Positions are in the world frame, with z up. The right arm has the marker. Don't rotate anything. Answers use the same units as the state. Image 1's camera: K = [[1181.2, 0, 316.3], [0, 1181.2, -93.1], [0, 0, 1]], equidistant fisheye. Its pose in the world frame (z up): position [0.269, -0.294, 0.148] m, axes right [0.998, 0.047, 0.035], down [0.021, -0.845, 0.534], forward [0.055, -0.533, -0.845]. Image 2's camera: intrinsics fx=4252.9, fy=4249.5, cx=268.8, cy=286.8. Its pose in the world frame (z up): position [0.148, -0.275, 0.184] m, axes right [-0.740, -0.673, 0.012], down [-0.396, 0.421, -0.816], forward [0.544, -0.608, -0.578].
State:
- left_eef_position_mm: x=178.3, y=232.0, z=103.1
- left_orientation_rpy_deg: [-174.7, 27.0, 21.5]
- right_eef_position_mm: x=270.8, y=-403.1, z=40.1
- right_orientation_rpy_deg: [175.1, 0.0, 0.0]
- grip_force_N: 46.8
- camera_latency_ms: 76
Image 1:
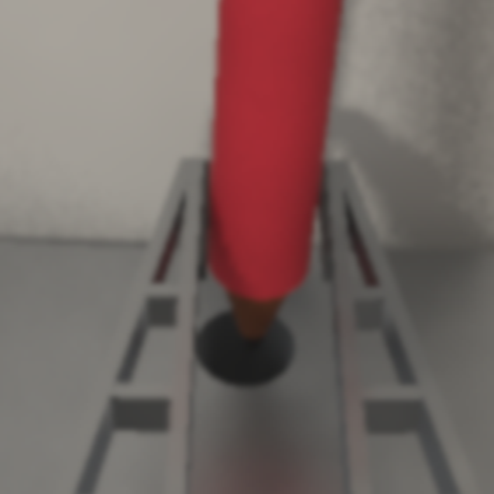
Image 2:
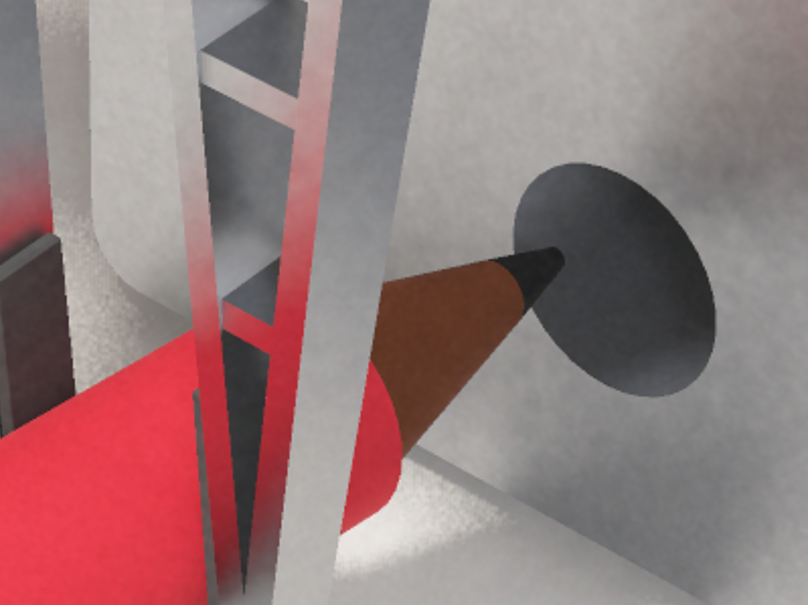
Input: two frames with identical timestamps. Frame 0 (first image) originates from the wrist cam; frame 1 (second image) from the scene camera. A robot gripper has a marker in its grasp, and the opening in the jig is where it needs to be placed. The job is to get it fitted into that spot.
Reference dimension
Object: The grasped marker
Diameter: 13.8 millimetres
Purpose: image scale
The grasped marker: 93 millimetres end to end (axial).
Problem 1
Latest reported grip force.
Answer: 46.8 N
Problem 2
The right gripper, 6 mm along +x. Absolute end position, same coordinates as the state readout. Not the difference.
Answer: x=276.8, y=-403.1, z=40.1
